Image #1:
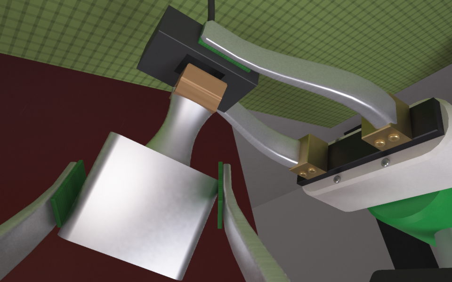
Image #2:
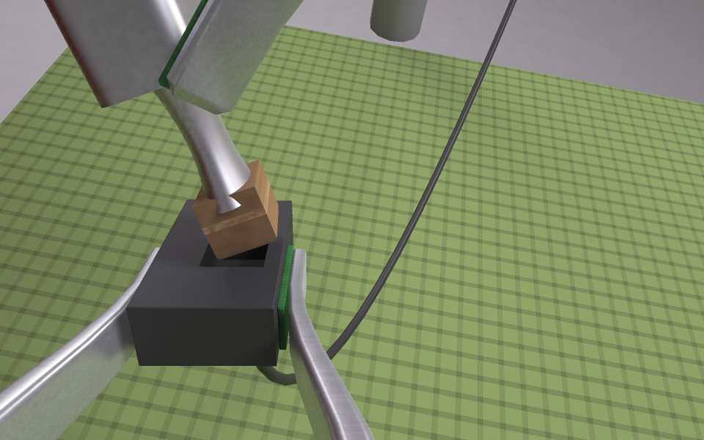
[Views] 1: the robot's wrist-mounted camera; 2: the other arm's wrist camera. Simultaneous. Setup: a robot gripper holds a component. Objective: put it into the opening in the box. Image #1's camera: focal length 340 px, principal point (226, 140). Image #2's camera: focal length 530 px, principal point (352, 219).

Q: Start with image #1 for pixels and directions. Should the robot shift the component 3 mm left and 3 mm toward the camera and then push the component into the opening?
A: No. That move goes the wrong way. Swing the component's tail end 9° right and 17° toward the camera, pivoting on its leading end. Turn it 6° clockwise, as seen from its tail end. Move the component 3 mm left and 3 mm away from the camera. Then guide it straight in.
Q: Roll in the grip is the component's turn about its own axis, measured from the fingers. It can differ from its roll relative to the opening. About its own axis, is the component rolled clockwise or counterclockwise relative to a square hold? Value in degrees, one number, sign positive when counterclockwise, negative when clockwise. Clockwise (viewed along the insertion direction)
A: -20
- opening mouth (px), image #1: (199, 73)
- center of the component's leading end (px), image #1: (204, 77)
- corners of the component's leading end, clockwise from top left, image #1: (189, 63), (226, 83), (217, 91), (182, 72)
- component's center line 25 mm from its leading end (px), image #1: (181, 127)
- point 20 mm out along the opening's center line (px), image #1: (189, 108)
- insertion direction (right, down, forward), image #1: [0.18, -0.85, 0.50]
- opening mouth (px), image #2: (238, 244)
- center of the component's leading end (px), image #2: (251, 233)
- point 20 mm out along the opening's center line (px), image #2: (231, 169)
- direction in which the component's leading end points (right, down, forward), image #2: [0.31, 0.86, 0.42]
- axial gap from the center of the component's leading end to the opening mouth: 4 mm
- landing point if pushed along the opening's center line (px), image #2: (252, 248)
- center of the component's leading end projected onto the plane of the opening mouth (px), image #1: (206, 70)
